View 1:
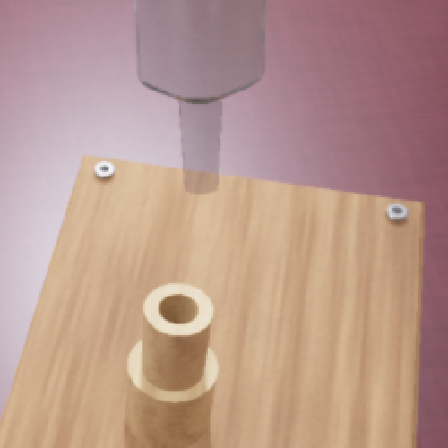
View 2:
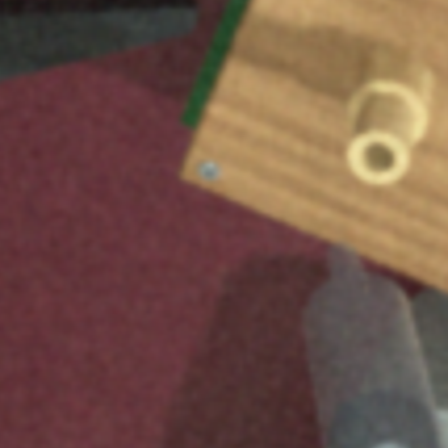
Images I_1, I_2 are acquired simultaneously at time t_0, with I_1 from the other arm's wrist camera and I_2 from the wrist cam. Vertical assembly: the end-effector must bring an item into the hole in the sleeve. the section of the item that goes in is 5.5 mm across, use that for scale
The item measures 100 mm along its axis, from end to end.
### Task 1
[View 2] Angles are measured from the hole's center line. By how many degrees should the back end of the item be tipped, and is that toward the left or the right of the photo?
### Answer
15°, toward the left.

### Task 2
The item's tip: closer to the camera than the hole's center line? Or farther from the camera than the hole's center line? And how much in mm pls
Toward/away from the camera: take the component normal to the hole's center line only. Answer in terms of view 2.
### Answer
1.0 mm farther

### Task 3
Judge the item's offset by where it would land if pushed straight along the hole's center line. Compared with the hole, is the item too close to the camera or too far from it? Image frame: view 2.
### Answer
Too far

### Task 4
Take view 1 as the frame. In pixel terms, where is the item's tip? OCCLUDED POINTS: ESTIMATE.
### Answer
(201, 186)

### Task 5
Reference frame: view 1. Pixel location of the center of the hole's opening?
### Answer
(178, 309)

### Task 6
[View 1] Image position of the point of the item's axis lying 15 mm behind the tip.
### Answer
(200, 77)

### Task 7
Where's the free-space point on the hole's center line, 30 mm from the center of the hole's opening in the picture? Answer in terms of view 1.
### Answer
(194, 156)

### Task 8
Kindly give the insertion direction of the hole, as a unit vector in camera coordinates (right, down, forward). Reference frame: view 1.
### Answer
[0.00, 0.62, 0.78]

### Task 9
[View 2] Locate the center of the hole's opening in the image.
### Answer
(378, 158)

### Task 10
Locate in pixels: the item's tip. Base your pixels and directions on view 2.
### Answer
(342, 252)

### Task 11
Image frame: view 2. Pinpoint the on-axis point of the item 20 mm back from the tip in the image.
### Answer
(359, 333)

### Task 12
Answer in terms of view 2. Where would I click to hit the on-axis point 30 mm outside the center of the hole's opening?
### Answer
(354, 262)

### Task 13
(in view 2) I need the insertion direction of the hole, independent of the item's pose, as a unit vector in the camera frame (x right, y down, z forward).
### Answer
[0.06, -0.63, 0.77]

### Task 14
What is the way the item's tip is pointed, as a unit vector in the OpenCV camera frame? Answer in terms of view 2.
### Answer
[-0.21, -0.62, 0.76]

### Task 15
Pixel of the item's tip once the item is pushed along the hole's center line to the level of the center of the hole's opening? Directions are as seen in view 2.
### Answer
(364, 159)

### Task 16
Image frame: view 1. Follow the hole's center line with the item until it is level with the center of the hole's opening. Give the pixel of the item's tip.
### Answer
(186, 320)

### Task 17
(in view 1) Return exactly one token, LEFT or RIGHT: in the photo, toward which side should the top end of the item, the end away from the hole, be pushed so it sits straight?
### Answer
RIGHT

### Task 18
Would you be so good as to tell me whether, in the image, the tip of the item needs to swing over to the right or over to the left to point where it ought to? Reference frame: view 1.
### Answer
It needs to swing 6° over to the left.
